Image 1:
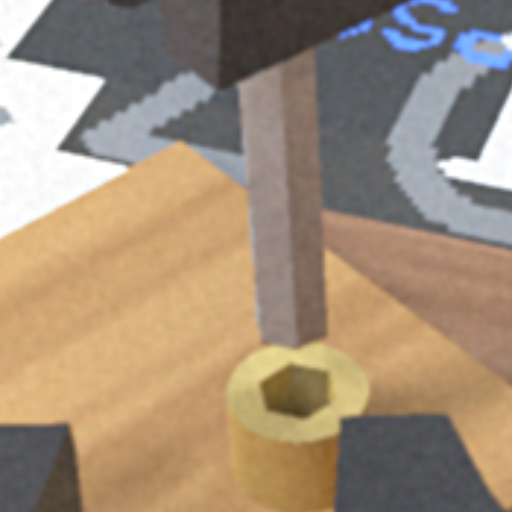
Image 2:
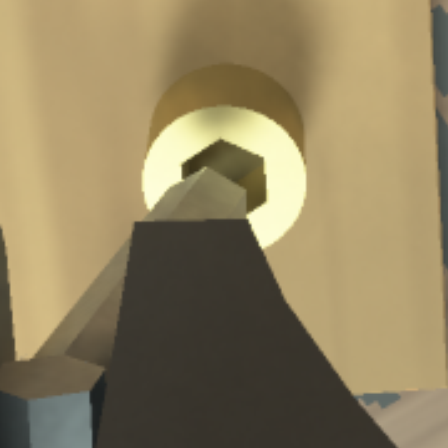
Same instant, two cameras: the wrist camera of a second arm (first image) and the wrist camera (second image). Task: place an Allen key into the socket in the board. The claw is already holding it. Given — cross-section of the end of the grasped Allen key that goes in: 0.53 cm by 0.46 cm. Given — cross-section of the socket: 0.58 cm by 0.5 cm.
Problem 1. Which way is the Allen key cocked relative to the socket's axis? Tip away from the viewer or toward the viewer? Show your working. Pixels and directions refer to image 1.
If it were straight, the Allen key would be seen about 47° from end-on
It's seen about 59° from end-on
Its rear end leans 59 - 47 = 12° away from the viewer, so its tip points toward the viewer
Final answer: toward

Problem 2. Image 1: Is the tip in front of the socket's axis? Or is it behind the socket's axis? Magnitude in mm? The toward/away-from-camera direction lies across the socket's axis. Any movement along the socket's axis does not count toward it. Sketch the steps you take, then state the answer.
Image 1: tip at [292, 333], socket at [297, 390]
Image 2: tip at [209, 209], socket at [224, 182]
Let g be the gap along the axis, d the offset away from image 1's camera, and s the offset to the right in image 1
s ≈ -0.2 mm
In image 1 it looks 3.9 mm out along the axis: 0.71 g + 0.7 d = 3.9
In image 2 it looks 1.6 mm out along the axis: 0.39 g - 0.47 d - 0.79 s = 1.6
Solving: g = 4.7 mm, d = 0.8 mm
Final answer: 0.8 mm behind

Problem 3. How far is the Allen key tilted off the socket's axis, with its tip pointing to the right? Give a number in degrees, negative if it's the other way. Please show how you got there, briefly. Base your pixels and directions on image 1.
Tip at [292, 333]
10 mm back along its center line: [284, 200]
If it were straight, that would be at [287, 218]
The difference has a component of 2.1 px to the left
At about 15.46 px/mm, that's 2.1 / 15.46 = 0.1 mm
Its rear end leans asin(0.1 / 10) = 1° that way, so its tip points to the right
Final answer: 1

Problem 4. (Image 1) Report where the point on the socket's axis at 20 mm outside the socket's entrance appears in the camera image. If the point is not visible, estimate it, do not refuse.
[287, 160]

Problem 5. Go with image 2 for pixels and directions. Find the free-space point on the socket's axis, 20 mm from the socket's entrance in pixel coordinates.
[216, 335]

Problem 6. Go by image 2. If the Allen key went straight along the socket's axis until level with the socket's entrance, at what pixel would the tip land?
[211, 177]

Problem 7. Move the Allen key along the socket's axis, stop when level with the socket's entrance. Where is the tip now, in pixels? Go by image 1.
[294, 382]

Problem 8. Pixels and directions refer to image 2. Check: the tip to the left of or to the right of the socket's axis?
left

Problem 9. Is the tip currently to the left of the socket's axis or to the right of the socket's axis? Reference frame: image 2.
left

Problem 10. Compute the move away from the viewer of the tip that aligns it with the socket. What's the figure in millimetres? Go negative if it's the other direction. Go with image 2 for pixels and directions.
0.3

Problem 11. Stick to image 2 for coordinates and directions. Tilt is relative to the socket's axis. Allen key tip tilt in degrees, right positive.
11

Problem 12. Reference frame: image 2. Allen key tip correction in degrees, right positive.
-11
